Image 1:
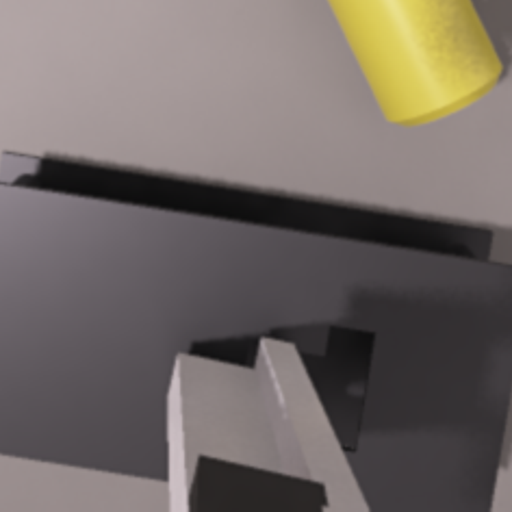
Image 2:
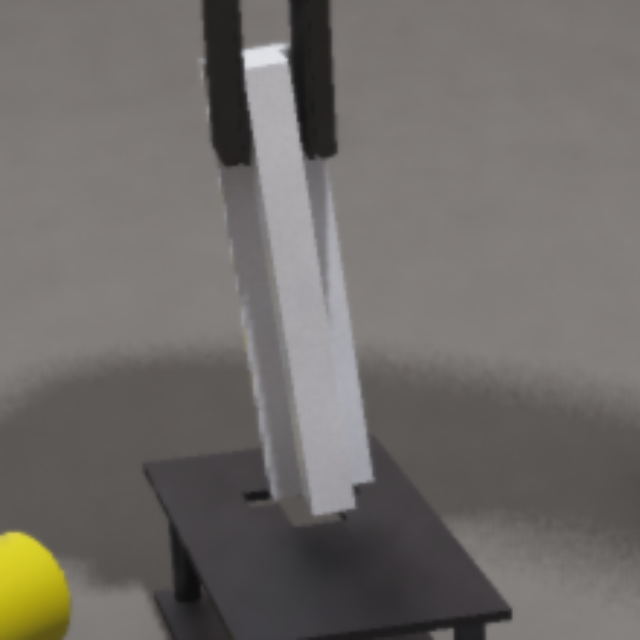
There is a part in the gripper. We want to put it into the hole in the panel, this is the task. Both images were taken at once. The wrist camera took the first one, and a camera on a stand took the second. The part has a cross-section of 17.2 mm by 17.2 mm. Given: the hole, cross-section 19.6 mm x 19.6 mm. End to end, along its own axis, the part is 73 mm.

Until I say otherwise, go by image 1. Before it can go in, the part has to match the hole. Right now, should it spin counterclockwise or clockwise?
counterclockwise

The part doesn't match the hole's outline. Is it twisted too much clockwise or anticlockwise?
clockwise

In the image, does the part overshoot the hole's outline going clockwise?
Yes.

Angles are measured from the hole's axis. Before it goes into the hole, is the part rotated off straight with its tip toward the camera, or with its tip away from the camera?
It's rotated with its tip away from the camera.

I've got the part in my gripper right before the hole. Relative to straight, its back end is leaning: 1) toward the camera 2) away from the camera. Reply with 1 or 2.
1

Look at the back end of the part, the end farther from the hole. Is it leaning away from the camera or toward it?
Toward it

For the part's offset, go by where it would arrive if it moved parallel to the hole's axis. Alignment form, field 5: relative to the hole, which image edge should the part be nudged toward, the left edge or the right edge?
Right edge

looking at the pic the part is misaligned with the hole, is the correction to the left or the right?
to the right

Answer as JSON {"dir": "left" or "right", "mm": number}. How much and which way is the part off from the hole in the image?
{"dir": "left", "mm": 12.3}

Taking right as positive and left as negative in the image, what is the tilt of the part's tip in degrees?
-4°

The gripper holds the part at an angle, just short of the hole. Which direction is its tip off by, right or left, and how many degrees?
Left, 4 degrees

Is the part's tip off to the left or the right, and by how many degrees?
The left, 4°

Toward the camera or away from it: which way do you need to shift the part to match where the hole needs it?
Away
